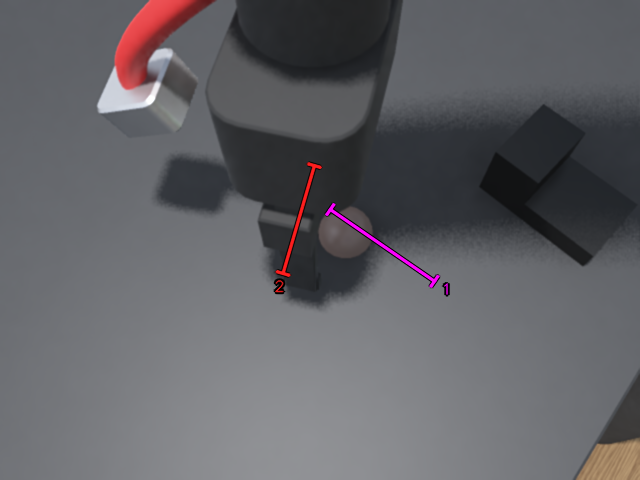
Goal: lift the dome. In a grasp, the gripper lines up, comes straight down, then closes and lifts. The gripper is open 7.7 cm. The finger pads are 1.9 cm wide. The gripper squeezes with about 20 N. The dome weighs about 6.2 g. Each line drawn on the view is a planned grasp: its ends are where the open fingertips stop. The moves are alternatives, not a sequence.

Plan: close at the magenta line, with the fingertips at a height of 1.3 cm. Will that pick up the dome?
No

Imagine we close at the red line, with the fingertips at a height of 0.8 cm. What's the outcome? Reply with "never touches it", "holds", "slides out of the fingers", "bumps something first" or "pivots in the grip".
never touches it
